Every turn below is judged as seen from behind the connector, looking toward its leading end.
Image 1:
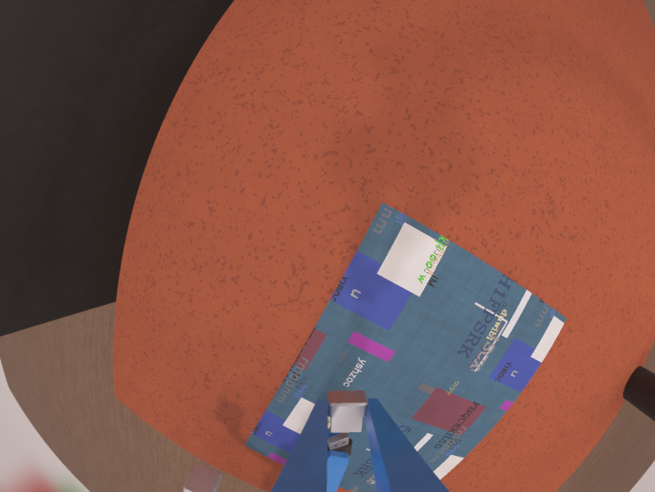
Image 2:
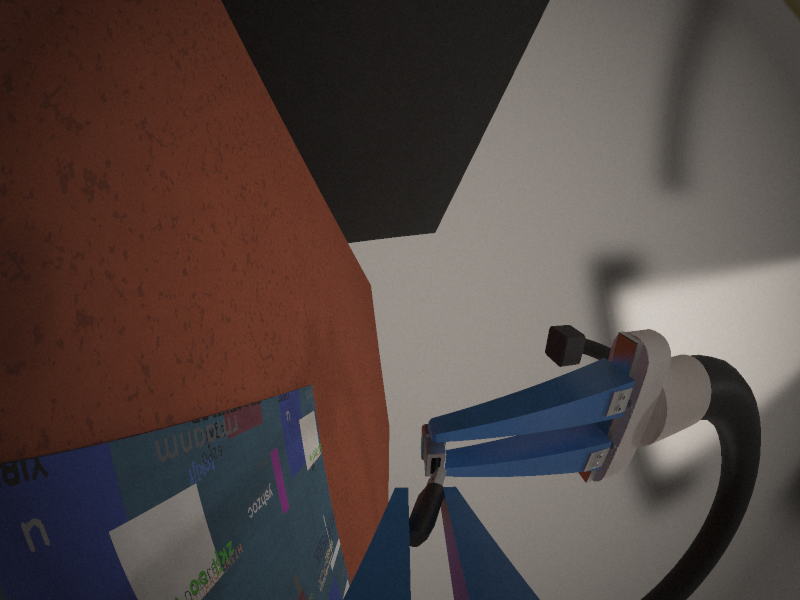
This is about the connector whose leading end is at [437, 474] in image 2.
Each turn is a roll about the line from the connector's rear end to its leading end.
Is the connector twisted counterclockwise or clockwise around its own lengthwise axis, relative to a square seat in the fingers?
clockwise

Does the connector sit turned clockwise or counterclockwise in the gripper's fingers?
clockwise

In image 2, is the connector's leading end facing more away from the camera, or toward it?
away
